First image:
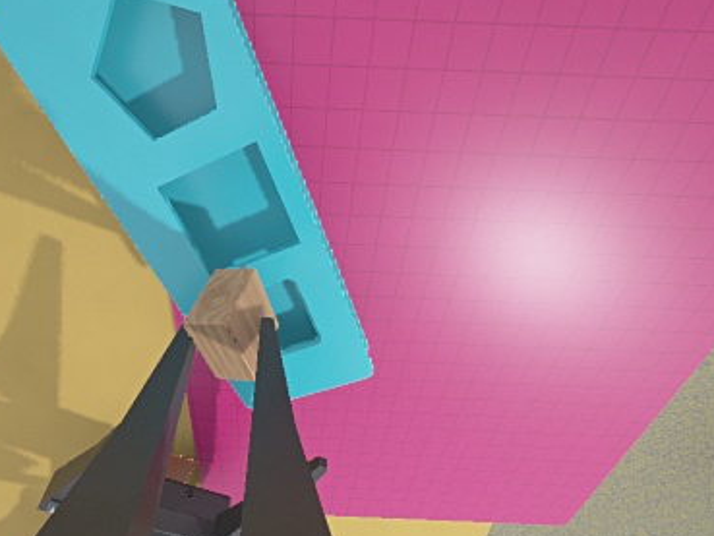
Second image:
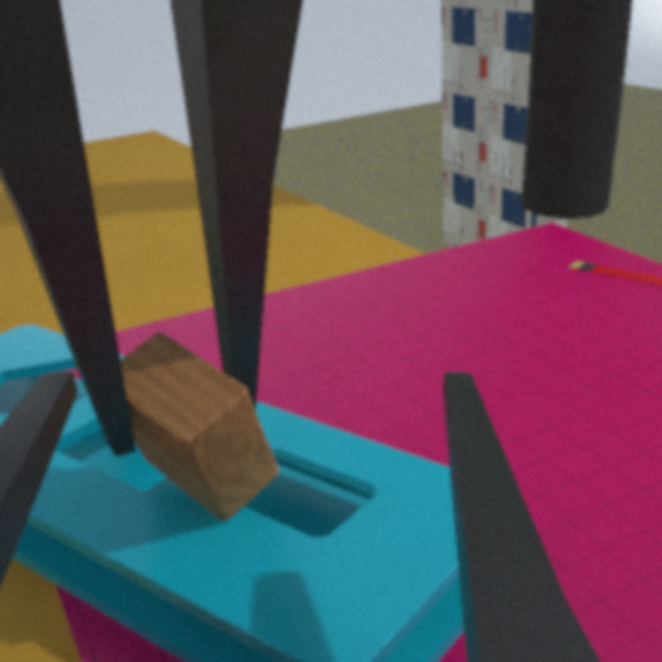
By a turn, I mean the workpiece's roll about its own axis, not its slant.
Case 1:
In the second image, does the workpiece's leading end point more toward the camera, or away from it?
Away
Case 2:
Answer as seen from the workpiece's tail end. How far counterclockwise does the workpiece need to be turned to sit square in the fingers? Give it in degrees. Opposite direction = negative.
-16
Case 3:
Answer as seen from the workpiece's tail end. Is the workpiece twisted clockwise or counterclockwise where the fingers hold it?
Counterclockwise
